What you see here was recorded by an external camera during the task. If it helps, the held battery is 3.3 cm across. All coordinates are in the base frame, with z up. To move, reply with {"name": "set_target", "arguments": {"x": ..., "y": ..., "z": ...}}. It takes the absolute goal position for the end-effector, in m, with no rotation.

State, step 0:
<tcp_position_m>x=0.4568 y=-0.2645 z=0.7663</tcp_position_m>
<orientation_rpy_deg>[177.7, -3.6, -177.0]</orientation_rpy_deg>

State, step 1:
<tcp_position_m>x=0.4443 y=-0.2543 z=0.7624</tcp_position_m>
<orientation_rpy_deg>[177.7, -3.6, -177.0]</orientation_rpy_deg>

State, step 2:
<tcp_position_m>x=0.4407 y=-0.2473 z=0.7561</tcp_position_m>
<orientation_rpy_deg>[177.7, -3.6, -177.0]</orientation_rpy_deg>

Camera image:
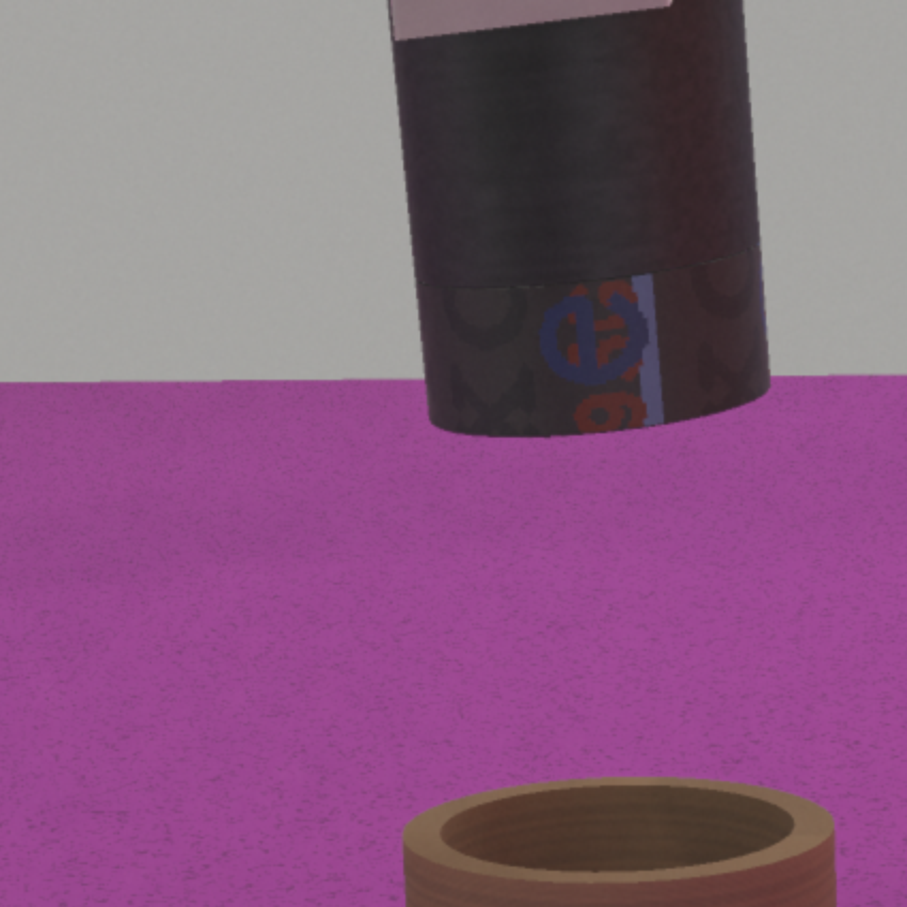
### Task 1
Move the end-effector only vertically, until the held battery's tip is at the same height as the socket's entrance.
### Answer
{"name": "set_target", "arguments": {"x": 0.4407, "y": -0.2473, "z": 0.7137}}
